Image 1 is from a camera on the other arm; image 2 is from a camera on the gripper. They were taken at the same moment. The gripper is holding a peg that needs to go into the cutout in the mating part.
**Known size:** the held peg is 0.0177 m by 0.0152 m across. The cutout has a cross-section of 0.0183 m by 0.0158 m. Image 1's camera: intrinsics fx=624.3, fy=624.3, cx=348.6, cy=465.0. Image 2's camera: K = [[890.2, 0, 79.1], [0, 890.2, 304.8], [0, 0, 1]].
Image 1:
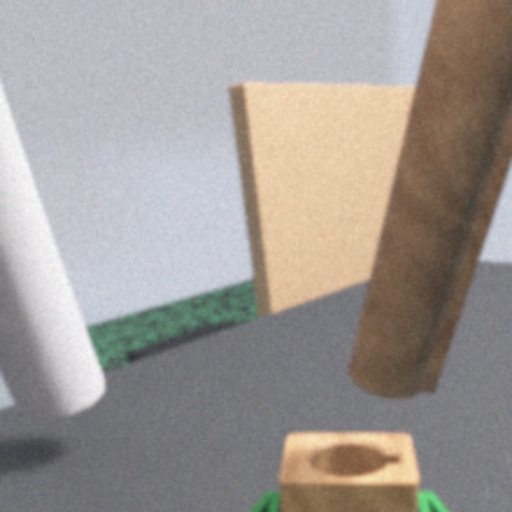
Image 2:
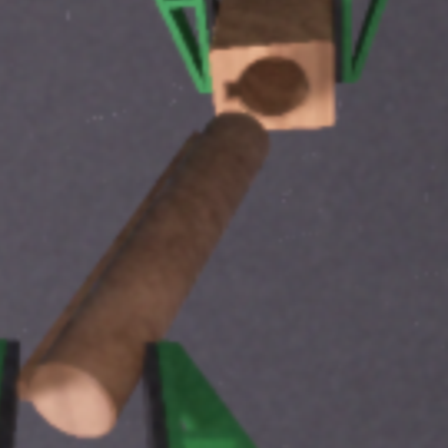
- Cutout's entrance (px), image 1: (349, 457)
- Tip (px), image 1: (384, 380)
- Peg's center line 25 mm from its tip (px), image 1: (418, 256)
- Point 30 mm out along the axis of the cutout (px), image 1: (349, 311)
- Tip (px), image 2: (237, 141)
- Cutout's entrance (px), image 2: (272, 89)
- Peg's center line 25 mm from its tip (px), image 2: (200, 199)
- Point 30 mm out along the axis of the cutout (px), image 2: (264, 168)
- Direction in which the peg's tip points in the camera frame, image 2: [0.42, -0.60, 0.68]
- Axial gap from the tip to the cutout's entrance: 15.6 mm
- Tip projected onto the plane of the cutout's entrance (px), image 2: (242, 101)
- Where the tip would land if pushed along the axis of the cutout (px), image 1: (382, 450)
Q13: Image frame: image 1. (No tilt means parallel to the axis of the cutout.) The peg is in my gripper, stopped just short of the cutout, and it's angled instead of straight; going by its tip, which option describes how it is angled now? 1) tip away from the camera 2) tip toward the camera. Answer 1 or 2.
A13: 1
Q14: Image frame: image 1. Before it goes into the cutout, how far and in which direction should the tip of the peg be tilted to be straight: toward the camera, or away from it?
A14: 7° toward the camera
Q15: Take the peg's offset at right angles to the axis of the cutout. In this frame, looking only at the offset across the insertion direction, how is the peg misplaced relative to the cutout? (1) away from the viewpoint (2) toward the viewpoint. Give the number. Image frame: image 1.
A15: 1
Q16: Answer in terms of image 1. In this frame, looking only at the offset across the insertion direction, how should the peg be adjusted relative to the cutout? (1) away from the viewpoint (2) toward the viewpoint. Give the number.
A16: 2
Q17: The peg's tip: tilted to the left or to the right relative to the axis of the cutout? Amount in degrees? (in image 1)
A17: 12 deg left
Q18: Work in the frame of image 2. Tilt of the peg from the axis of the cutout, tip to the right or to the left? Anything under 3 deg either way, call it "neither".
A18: Right
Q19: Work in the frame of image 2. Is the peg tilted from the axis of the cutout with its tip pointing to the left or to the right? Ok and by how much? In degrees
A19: 13 deg right
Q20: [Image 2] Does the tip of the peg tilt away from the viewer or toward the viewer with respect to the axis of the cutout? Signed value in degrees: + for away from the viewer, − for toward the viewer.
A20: 6
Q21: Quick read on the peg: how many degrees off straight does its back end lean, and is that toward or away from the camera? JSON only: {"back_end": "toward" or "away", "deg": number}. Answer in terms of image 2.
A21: {"back_end": "toward", "deg": 6}
